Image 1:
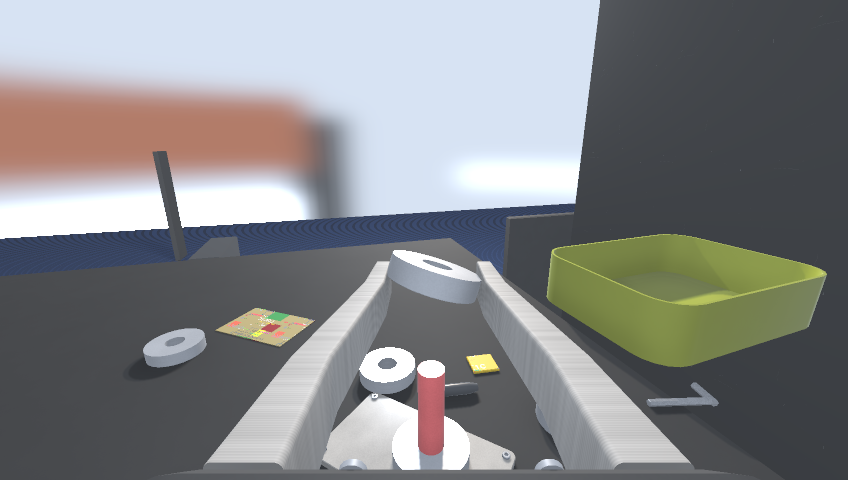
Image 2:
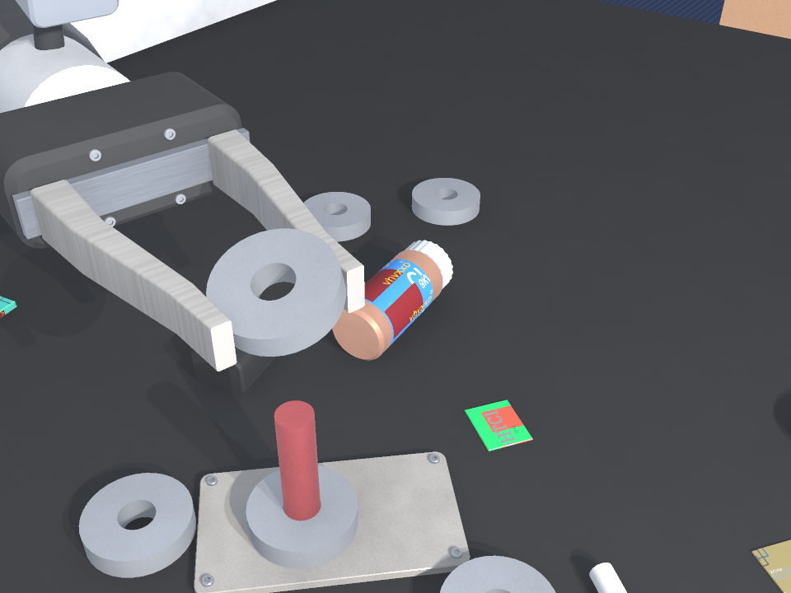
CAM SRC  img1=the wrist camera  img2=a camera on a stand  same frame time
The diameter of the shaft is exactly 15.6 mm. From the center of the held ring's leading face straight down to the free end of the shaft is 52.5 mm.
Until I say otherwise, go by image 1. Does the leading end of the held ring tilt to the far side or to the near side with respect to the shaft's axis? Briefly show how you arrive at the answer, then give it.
Leading end at (430, 285)
10 mm back along its center line: (436, 267)
If it were straight, that would be at (430, 267)
The difference has a component of 1.3 px to the far side
At about 0.7 px/mm, that's 1.3 / 0.7 = 1.9 mm
Its top leans asin(1.9 / 10) = 11° that way, so its leading end points to the near side
Answer: near side
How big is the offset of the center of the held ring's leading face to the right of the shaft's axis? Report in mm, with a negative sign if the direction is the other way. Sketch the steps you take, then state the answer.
Leading end at (430, 285), shaft at (431, 368)
Gap along the axis ≈ 52.5 mm
Pushed straight on, it lands at (430, 373)
Its miss has a component of 0.9 px left
Scale that way ≈ 1.79 px/mm
Offset = 0.9 / 1.79 = 0.5 mm
Answer: -0.5
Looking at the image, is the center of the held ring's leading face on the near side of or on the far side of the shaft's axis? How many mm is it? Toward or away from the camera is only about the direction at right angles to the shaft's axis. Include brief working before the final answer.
Image 1: leading end at (430, 285), shaft at (431, 368)
Image 2: leading end at (280, 300), shaft at (294, 414)
Let g be the gap along the axis, d the offset away from image 1's camera, and s the offset to the right in image 1
s ≈ -0.5 mm
In image 1 it looks 39.8 mm out along the axis: 0.8 g + 0.6 d = 39.8
In image 2 it looks 40.5 mm out along the axis: 0.72 g - 0.61 d - 0.32 s = 40.5
Solving: g = 52.7 mm, d = -3.9 mm
Answer: near side, 3.9 mm
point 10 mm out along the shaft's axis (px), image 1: (431, 353)
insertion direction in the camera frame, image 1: [0.00, 0.96, 0.28]
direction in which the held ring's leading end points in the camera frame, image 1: [-0.29, 0.95, 0.09]
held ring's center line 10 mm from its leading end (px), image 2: (274, 283)
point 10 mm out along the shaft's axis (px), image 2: (292, 395)
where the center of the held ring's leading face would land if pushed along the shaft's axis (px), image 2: (290, 408)
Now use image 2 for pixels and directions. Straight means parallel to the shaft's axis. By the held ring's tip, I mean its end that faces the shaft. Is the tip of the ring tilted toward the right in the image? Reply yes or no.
yes
